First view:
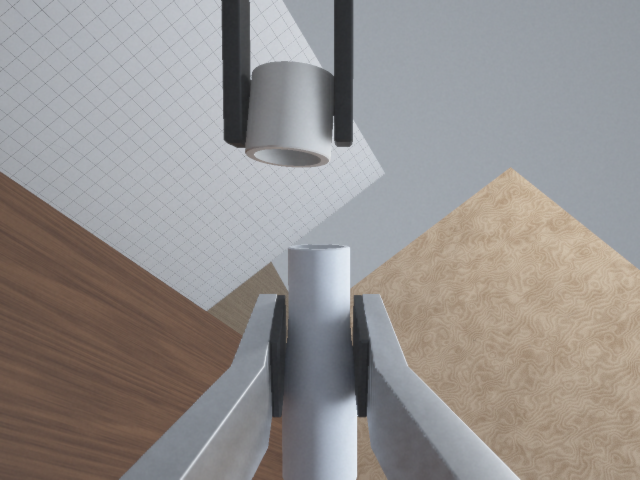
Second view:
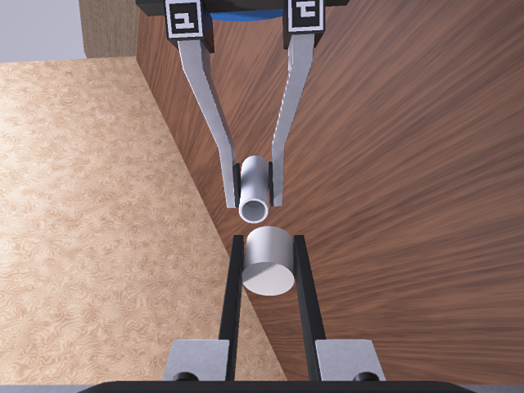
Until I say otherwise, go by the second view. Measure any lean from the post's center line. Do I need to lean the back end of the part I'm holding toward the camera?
Yes.
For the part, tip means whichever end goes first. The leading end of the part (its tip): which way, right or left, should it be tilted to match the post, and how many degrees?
Left, 4°
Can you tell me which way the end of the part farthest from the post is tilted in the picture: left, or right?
Left
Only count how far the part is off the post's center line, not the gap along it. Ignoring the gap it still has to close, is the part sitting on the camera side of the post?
No
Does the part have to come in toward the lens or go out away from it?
in
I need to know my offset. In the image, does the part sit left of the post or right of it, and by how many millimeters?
Right of it, 7.2 mm
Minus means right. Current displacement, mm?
-7.2 mm
